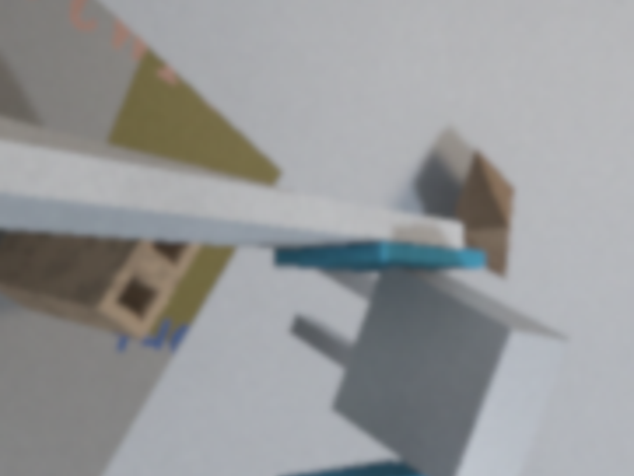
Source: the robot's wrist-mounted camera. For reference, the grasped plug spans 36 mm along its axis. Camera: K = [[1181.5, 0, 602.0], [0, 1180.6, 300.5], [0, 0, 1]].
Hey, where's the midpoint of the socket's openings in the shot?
[154, 268]
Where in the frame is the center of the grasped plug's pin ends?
[312, 292]
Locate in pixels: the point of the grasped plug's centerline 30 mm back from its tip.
[473, 391]
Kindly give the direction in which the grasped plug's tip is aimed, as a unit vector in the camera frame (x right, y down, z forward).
[-0.70, -0.34, 0.63]
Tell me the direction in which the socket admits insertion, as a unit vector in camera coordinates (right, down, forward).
[-0.82, -0.14, 0.56]
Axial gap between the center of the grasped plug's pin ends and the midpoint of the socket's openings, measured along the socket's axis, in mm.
23.0 mm
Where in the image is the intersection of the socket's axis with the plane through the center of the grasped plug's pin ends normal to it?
[278, 295]
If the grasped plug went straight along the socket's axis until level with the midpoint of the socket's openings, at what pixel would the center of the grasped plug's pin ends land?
[189, 267]
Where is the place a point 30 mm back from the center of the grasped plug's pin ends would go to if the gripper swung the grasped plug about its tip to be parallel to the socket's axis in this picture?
[511, 333]
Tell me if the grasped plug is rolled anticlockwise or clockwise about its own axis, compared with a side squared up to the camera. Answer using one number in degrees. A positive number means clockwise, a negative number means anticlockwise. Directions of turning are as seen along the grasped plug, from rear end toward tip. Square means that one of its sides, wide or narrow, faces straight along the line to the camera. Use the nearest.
-17
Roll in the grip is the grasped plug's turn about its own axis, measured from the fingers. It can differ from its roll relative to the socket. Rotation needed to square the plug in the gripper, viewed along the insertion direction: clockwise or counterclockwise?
Counterclockwise
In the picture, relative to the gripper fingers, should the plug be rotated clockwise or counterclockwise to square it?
It should be rotated counterclockwise.
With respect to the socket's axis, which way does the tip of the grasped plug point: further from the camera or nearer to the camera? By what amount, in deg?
Further, 6 degrees
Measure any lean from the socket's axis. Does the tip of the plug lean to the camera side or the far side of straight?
It leans to the far side, by 6°.
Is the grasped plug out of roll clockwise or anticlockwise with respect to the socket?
Anticlockwise
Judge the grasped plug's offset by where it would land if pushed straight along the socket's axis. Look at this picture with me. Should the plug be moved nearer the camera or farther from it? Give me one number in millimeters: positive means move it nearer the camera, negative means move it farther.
+4.8 mm
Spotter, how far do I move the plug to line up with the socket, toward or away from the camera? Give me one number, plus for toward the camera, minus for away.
+4.8 mm
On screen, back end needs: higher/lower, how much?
Higher, 12°
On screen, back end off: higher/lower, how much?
Lower, 12°
